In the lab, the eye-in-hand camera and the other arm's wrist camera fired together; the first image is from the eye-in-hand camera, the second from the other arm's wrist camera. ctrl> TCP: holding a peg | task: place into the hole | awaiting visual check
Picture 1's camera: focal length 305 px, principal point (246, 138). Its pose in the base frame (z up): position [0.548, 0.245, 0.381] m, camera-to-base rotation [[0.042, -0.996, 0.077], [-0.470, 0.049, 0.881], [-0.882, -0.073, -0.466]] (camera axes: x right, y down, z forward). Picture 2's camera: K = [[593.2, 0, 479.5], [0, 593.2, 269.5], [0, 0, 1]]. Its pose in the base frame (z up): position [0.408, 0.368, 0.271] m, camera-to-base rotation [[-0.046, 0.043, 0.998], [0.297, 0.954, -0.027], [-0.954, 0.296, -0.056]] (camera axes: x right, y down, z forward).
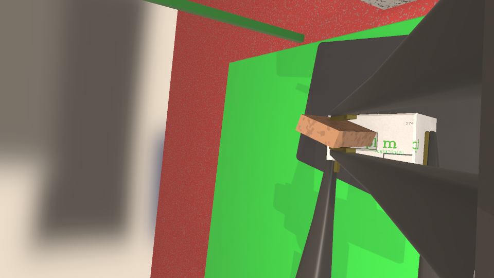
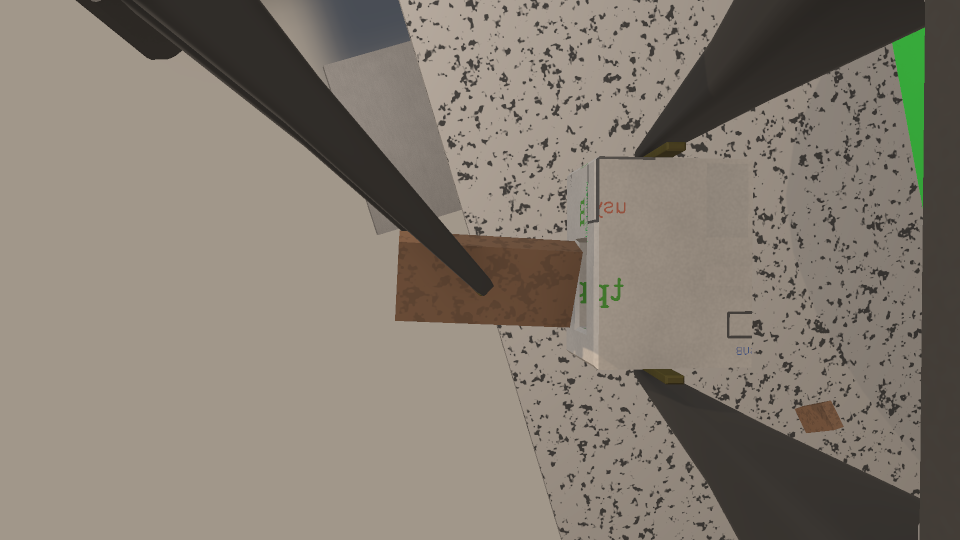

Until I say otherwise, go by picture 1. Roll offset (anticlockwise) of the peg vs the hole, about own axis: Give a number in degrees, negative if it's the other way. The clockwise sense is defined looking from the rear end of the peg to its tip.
-22

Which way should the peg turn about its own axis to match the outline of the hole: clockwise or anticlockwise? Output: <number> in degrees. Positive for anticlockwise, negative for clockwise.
22

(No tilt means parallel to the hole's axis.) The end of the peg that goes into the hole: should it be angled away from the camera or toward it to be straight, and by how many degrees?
Toward the camera, 3°

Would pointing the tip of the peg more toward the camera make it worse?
No

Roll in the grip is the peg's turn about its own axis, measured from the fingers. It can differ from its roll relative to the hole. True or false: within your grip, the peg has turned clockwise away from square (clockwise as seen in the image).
True
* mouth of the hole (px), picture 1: (356, 140)
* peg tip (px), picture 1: (356, 131)
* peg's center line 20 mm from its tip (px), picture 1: (341, 131)
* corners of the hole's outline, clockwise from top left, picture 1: (339, 132), (376, 133), (375, 149), (338, 147)
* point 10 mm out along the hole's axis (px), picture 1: (348, 140)
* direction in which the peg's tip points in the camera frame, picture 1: [0.67, 0.00, 0.74]
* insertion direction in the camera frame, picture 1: [0.71, 0.03, 0.71]
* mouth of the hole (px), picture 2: (580, 285)
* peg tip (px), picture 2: (572, 284)
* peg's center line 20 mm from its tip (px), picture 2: (500, 280)
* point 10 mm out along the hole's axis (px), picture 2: (543, 285)
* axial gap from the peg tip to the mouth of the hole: 0.8 mm
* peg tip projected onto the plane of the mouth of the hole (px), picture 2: (575, 284)
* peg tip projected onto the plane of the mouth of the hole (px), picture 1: (356, 131)
